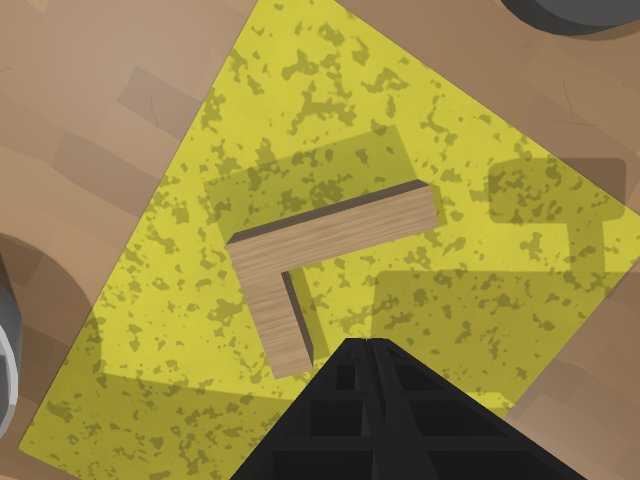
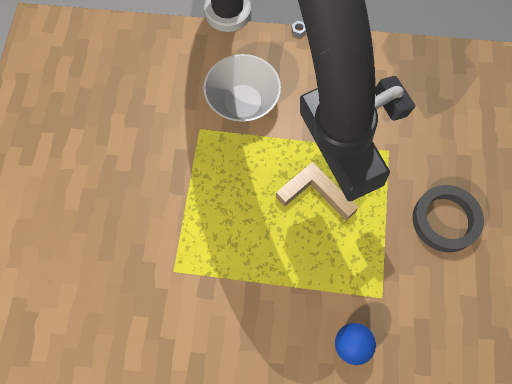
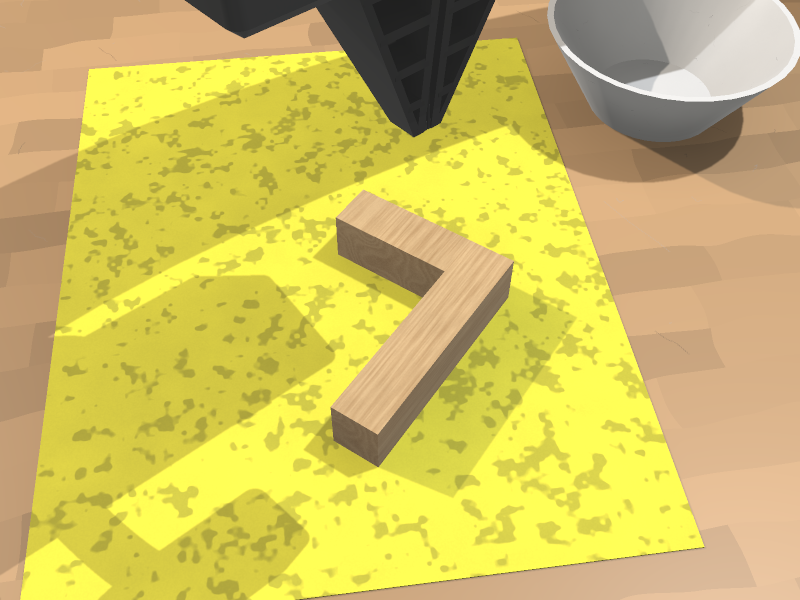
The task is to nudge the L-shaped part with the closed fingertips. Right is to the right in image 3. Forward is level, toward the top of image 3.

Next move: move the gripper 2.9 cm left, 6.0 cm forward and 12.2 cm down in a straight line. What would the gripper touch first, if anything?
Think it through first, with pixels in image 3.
Path of the gripper's tip: [415, 122] to [347, 240]
Height above the table: 13.6 cm to 1.4 cm
After 12.5 cm, a finger hits the L-shaped part at [347, 223].
Answer: The L-shaped part
